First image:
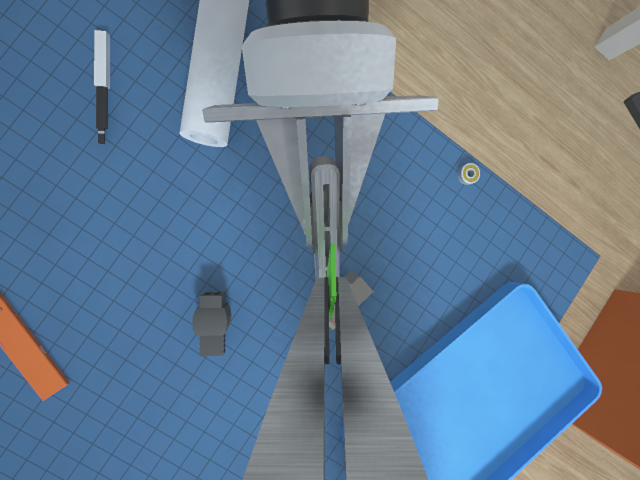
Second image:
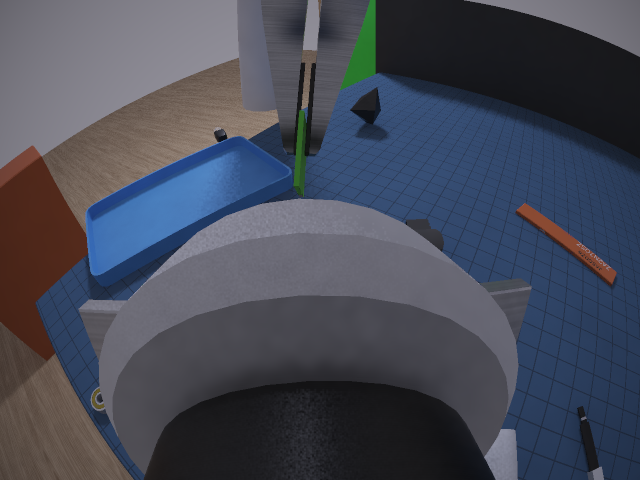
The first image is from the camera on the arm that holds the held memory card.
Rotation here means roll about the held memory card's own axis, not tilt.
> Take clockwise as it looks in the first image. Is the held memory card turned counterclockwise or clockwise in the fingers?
Clockwise

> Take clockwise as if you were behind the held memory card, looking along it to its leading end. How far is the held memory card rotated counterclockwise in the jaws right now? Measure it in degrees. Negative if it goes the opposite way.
-6

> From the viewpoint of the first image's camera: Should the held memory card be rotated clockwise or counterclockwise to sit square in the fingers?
Counterclockwise
